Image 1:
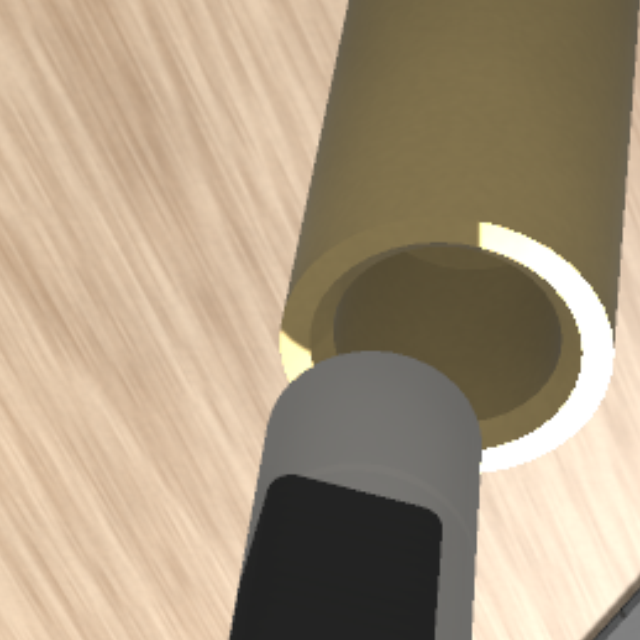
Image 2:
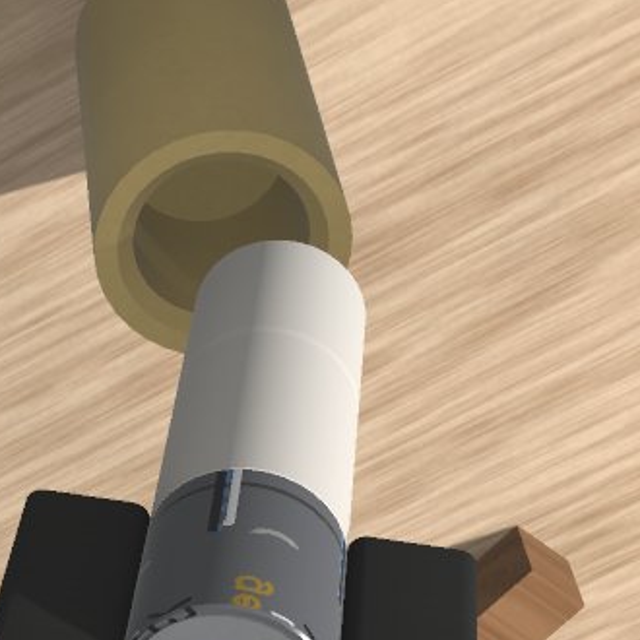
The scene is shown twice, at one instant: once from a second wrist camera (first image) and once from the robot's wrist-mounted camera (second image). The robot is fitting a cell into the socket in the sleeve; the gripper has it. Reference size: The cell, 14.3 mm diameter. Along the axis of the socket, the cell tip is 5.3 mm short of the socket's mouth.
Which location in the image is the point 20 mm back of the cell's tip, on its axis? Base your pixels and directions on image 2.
(261, 442)
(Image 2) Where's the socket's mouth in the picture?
(223, 247)
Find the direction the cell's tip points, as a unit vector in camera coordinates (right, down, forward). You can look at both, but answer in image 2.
[0.18, -0.55, 0.81]
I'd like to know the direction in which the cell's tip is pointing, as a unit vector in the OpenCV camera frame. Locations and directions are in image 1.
[0.18, -0.55, 0.81]
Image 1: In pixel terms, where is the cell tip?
(373, 441)
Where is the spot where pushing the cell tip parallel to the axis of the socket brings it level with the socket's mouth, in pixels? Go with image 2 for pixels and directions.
(272, 281)
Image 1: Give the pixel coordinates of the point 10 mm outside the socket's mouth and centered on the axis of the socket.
(430, 449)
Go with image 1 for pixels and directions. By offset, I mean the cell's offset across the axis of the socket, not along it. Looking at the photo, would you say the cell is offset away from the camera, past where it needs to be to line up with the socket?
Yes
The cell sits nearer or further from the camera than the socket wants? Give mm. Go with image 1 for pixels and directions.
Further, 4.2 mm.
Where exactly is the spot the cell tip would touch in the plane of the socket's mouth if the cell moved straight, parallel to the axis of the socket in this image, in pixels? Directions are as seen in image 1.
(381, 390)
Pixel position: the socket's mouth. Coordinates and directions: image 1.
(444, 350)
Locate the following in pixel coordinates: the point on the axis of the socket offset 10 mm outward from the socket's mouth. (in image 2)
(234, 307)
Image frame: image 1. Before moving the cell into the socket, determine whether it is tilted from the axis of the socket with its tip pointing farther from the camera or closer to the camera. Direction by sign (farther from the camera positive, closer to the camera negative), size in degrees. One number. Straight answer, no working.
11
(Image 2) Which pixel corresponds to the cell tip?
(280, 312)
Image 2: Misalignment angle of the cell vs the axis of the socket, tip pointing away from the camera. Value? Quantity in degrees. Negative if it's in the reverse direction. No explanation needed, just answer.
3
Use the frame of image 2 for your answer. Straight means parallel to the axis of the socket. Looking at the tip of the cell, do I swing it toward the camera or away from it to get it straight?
Toward
